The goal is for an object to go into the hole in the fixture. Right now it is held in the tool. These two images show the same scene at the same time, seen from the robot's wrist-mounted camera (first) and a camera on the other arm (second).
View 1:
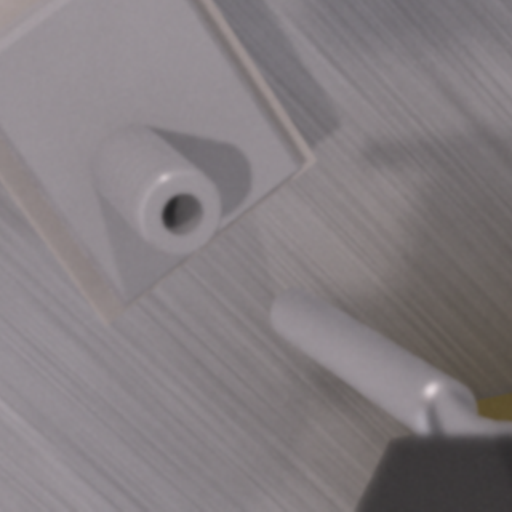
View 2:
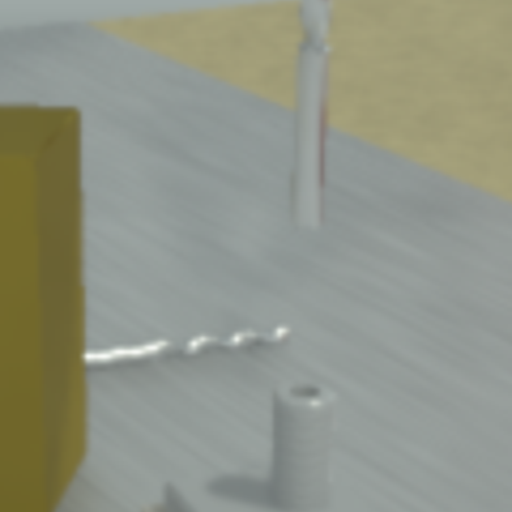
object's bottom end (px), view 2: [306, 224]
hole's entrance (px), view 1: [182, 214]
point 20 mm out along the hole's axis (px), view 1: [261, 289]
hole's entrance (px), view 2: [304, 391]

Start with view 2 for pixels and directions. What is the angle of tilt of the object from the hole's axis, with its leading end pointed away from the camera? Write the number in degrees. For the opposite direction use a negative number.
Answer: 9.1

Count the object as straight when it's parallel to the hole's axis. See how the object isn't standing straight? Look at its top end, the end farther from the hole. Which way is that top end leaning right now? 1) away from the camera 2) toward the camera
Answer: 2
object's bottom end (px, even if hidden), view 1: [292, 312]
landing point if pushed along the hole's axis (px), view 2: [301, 391]
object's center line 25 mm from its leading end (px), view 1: [438, 408]
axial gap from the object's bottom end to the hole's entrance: 25.6 mm
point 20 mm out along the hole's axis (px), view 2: [308, 261]
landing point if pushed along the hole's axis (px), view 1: [186, 212]
